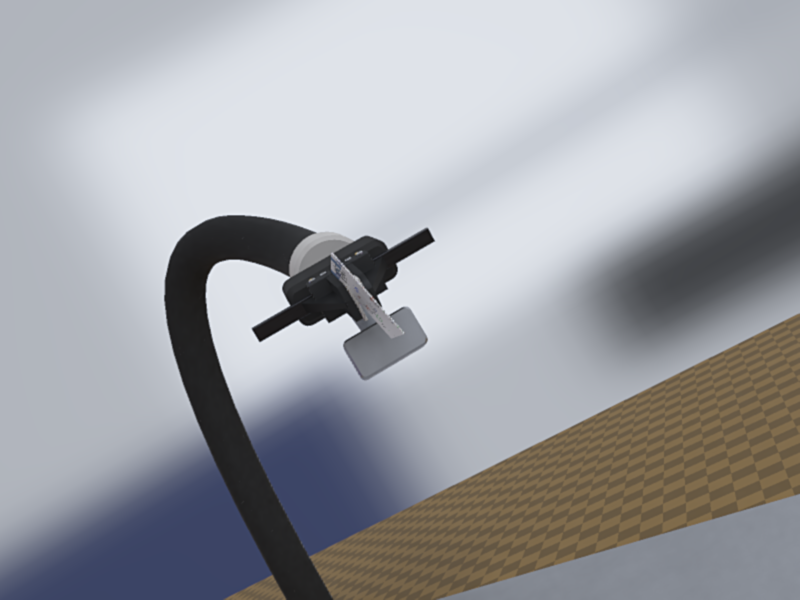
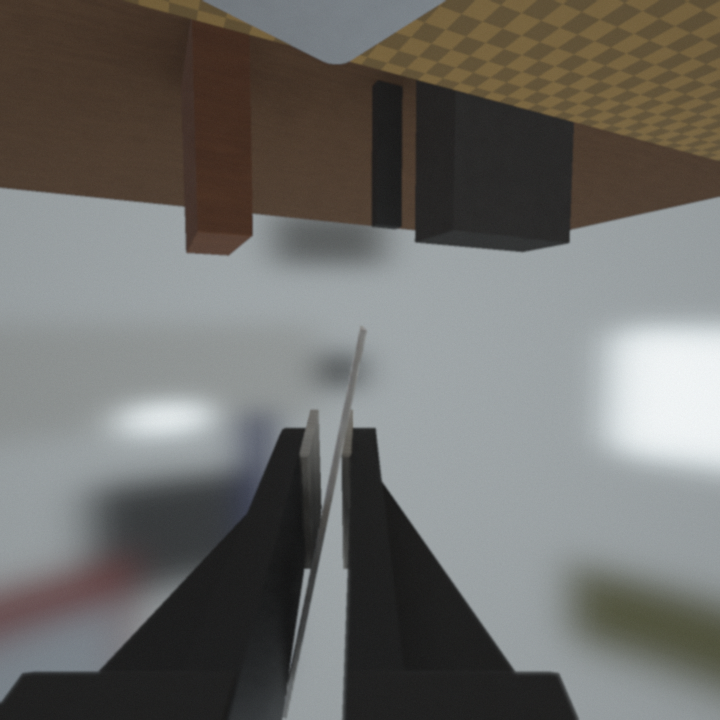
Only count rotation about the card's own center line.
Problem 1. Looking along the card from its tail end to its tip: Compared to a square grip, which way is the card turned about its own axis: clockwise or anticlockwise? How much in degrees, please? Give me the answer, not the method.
clockwise, 12°

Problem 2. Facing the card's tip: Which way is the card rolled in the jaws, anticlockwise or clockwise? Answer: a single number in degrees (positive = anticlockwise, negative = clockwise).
12

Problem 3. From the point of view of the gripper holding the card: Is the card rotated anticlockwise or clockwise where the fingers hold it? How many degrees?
clockwise, 12°
